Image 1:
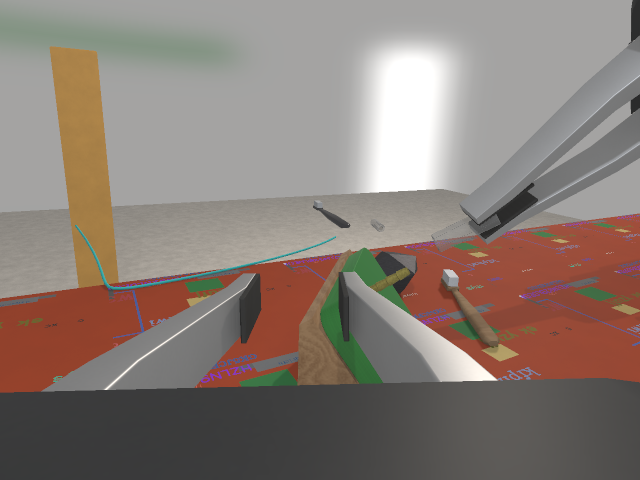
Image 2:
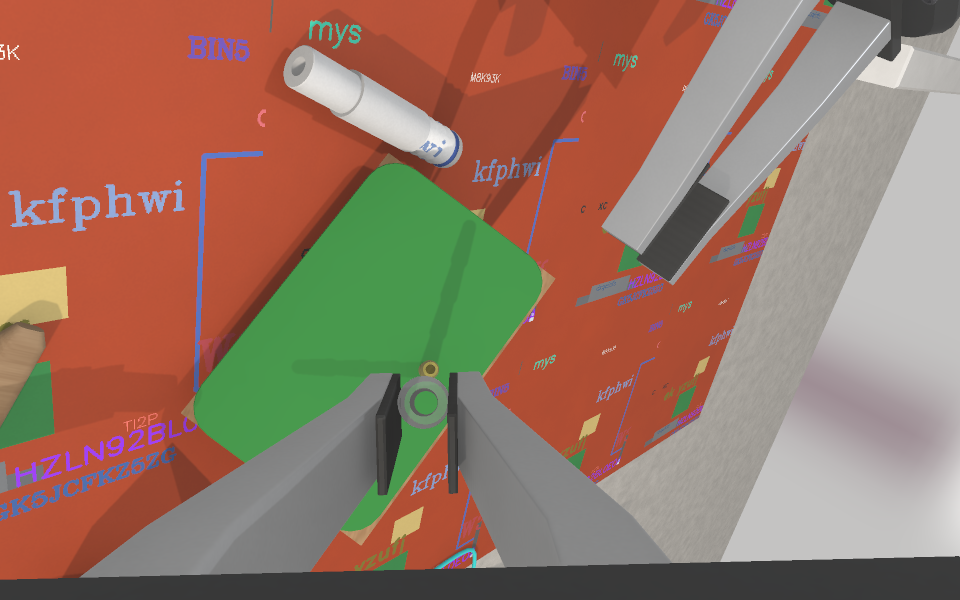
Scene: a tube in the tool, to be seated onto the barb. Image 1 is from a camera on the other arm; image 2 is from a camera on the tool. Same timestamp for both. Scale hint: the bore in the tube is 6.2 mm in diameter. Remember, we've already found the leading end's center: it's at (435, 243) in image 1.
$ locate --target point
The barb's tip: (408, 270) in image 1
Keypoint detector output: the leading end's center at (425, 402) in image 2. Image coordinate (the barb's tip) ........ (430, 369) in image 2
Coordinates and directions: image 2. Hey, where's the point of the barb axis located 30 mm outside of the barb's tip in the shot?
(435, 367)
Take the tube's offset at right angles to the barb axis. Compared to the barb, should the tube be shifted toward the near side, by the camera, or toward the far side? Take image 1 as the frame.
Toward the near side, 7 mm.
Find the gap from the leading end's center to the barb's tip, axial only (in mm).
20
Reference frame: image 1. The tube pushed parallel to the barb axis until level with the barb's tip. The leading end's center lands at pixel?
(405, 260)
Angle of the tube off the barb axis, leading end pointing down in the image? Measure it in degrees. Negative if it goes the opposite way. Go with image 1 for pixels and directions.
-3
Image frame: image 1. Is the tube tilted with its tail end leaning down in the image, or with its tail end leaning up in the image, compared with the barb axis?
down
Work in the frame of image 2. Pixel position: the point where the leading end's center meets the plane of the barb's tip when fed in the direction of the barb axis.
(423, 400)
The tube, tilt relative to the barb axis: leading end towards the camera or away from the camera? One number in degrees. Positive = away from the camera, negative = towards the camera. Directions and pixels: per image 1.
-1
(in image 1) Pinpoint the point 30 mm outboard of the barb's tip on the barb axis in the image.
(455, 244)
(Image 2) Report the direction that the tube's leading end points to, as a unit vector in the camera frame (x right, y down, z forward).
[-0.06, 0.14, 0.99]
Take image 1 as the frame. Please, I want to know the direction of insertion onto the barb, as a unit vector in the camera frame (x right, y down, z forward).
[-0.81, 0.50, 0.30]
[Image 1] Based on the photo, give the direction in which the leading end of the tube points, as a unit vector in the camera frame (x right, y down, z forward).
[-0.84, 0.45, 0.29]
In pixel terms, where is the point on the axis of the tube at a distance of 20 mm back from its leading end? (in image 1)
(468, 227)
